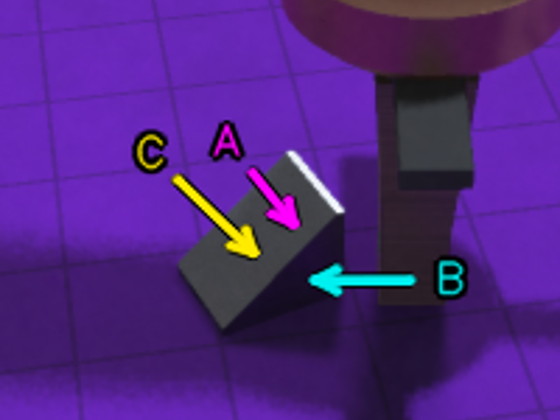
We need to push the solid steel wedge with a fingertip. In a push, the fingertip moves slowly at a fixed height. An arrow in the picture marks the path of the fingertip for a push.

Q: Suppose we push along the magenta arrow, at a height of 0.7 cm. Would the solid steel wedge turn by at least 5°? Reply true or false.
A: true

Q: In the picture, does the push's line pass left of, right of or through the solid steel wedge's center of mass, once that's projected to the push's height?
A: Right of it

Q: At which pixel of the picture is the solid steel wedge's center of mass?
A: [275, 248]

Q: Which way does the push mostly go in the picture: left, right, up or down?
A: down

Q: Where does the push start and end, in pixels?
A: From [252, 172] to [293, 223]
